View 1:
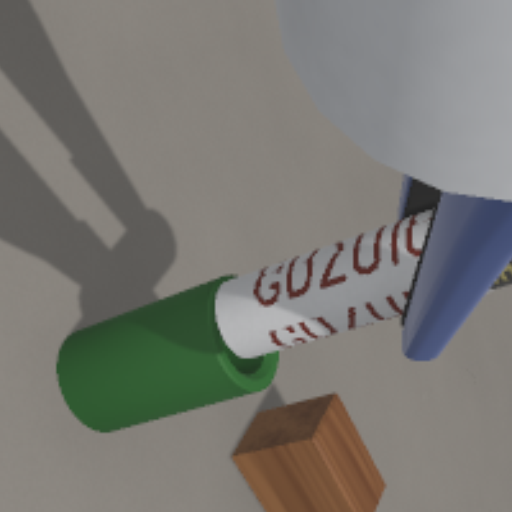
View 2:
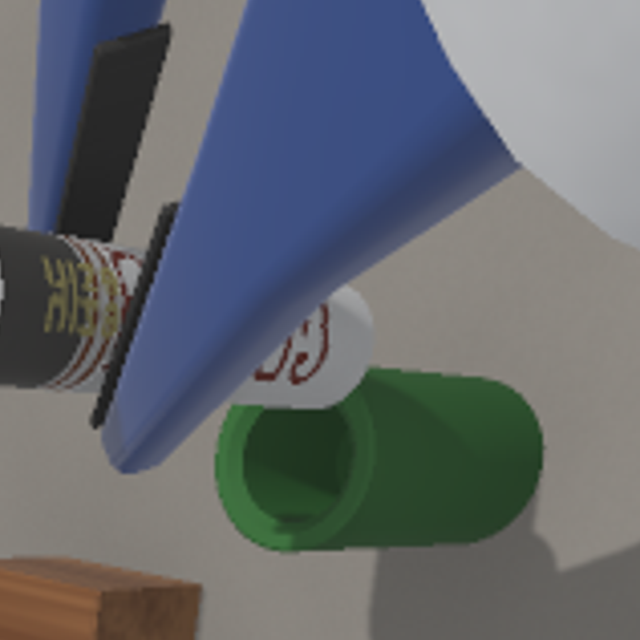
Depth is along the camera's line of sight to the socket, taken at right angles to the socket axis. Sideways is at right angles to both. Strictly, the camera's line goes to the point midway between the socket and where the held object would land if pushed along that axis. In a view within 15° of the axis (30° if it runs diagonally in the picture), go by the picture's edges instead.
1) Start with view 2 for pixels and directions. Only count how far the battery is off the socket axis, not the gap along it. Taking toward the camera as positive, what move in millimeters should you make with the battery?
-6.4 mm

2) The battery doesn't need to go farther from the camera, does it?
Yes, it does.

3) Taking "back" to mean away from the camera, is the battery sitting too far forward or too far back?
too far forward

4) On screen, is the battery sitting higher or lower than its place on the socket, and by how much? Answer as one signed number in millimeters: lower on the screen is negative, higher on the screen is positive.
+9.8 mm

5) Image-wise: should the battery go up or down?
Down
